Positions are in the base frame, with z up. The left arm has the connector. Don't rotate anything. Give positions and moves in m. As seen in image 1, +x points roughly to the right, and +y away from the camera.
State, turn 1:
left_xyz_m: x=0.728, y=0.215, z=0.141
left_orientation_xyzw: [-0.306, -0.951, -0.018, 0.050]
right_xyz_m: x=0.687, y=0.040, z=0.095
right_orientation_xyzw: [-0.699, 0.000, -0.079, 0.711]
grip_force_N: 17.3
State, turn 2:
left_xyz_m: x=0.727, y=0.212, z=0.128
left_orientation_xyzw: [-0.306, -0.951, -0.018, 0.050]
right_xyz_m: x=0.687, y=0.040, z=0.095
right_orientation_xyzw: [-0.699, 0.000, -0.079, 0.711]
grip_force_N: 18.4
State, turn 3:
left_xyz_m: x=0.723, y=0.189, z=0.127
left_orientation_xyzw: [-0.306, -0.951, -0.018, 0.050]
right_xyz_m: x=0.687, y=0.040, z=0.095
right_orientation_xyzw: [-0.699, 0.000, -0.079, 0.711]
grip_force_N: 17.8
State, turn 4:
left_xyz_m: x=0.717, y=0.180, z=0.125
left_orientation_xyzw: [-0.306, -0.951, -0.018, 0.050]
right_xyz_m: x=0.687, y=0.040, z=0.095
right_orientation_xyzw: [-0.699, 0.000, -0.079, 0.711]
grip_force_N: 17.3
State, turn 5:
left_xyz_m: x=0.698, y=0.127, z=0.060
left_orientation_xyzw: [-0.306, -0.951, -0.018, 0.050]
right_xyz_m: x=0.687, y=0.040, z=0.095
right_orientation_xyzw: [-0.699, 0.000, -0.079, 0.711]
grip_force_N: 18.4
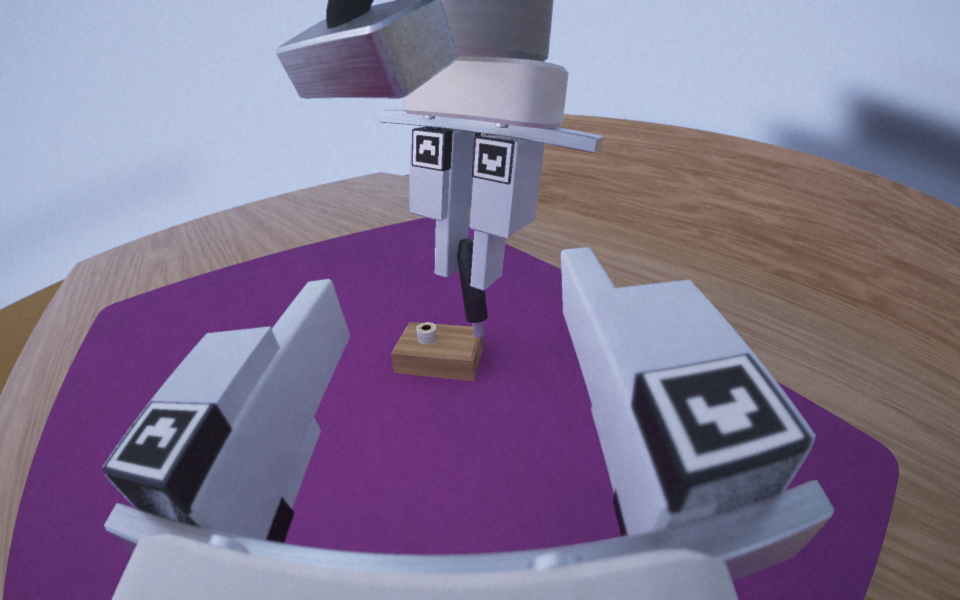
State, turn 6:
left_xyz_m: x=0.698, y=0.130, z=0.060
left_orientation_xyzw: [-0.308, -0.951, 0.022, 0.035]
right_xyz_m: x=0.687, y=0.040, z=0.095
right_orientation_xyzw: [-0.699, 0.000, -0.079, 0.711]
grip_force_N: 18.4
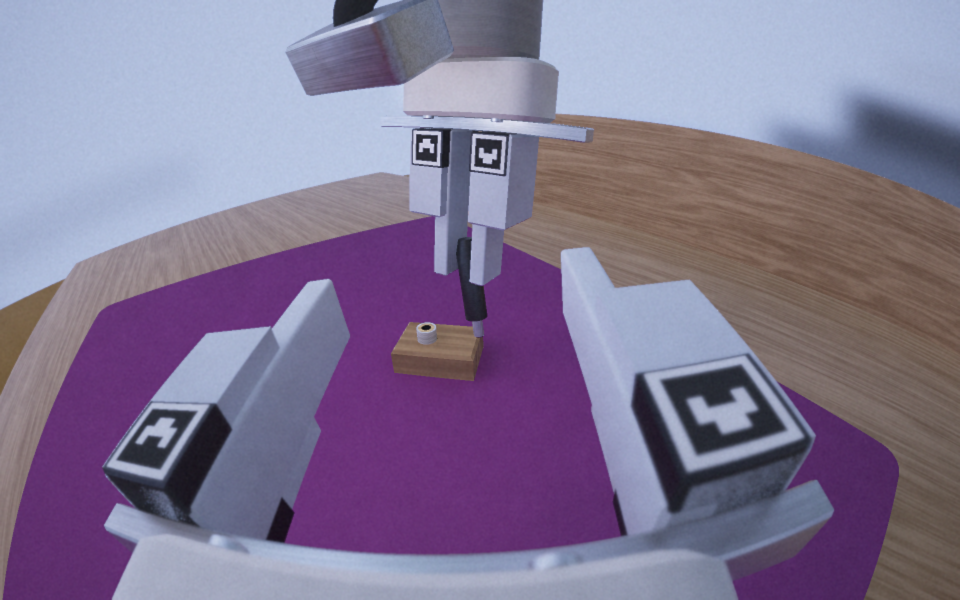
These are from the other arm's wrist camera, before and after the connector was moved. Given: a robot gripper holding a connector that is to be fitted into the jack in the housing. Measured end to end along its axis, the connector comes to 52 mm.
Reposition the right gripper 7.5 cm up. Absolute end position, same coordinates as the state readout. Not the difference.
x=0.687, y=0.040, z=0.170

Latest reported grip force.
18.4 N

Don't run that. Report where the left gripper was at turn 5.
x=0.698, y=0.127, z=0.060
